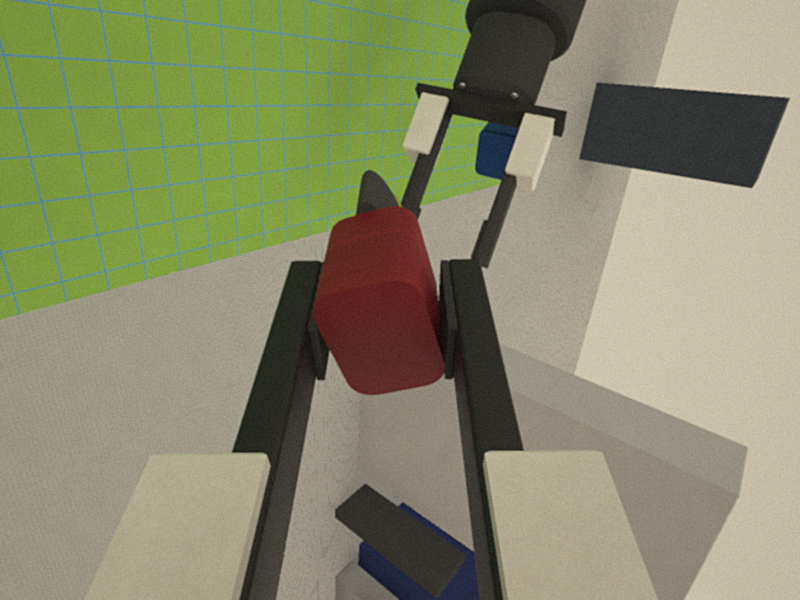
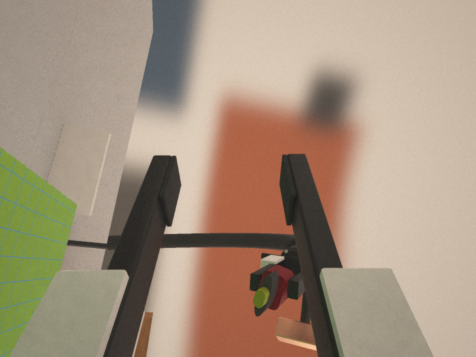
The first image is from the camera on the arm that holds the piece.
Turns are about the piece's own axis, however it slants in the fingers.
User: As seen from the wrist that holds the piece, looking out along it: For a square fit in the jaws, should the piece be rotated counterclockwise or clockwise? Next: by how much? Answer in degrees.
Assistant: 15 degrees clockwise
